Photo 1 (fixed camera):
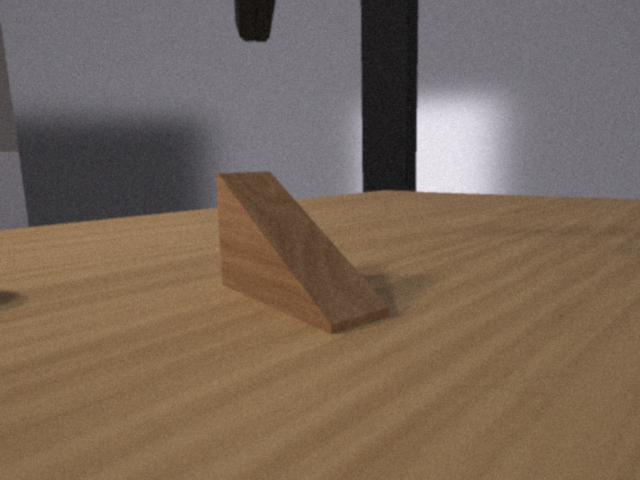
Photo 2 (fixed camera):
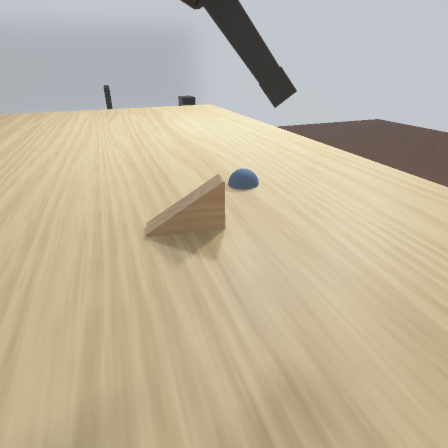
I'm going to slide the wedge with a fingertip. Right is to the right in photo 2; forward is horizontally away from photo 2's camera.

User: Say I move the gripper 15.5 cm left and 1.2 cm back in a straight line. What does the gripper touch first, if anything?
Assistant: Nothing
